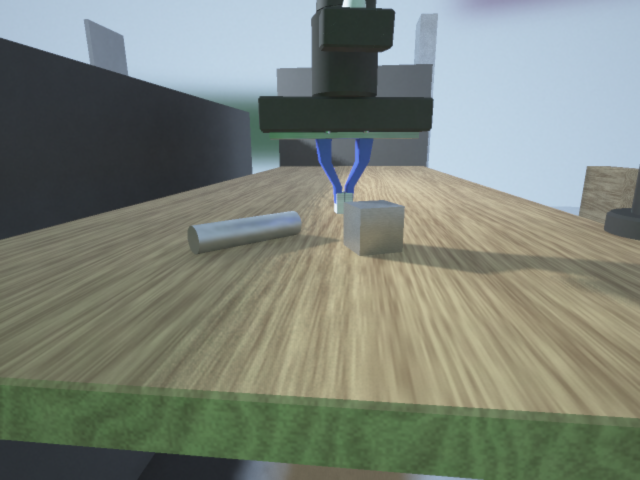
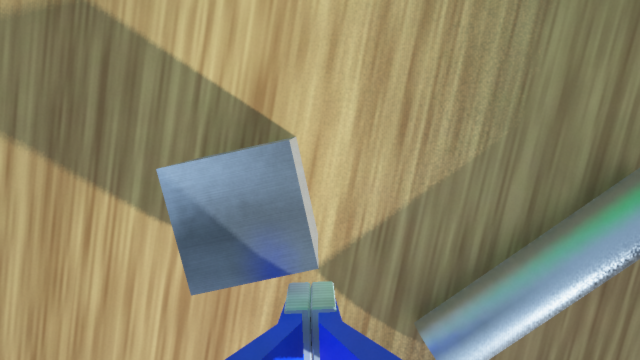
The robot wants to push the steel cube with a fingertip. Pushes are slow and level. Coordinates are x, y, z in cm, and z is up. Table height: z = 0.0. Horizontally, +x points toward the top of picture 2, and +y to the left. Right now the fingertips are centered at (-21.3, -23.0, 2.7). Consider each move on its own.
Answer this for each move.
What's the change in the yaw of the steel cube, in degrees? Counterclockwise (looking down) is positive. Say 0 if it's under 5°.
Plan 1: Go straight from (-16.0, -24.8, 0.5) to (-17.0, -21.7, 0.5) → 17
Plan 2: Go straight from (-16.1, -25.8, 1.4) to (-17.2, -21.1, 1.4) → 14
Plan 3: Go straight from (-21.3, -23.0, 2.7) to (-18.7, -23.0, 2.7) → 27
